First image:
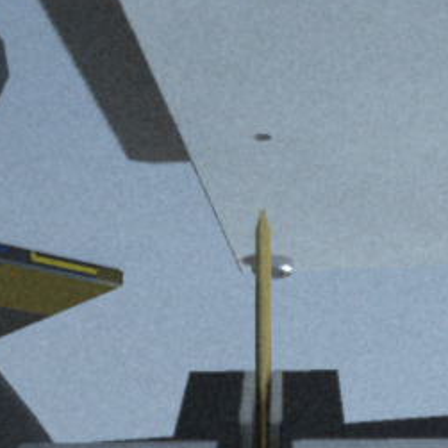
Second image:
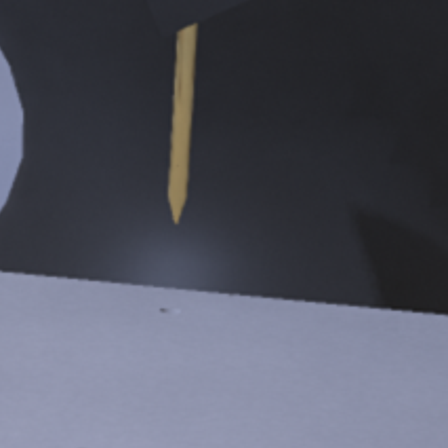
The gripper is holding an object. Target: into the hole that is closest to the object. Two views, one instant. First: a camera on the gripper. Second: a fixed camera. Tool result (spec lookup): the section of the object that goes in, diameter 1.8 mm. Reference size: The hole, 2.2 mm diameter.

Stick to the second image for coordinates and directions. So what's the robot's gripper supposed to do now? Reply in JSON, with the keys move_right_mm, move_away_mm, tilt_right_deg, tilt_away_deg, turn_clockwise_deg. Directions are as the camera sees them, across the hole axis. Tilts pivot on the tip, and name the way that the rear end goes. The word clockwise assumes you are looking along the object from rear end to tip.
{"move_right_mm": 0.0, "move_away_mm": 0.0, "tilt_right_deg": 0, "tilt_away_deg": 0, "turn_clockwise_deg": 0}
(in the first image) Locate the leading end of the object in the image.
(262, 208)
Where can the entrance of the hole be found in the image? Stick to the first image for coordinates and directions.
(262, 137)
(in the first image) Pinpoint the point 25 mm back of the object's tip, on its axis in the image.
(263, 423)
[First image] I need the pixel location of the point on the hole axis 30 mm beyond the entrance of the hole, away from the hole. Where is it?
(263, 389)
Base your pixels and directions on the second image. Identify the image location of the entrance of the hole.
(170, 310)
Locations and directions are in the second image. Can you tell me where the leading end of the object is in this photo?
(176, 222)
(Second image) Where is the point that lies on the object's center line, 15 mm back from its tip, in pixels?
(185, 69)
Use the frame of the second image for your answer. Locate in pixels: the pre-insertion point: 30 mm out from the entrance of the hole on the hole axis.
(189, 5)
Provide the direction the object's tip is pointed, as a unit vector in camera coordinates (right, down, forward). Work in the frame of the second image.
[-0.03, 0.98, 0.18]
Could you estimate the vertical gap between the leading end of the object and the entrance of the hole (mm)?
8.8 mm
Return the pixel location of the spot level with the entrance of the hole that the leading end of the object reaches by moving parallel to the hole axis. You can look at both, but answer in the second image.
(170, 310)
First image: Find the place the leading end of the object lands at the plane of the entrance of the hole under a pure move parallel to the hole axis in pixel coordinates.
(262, 137)
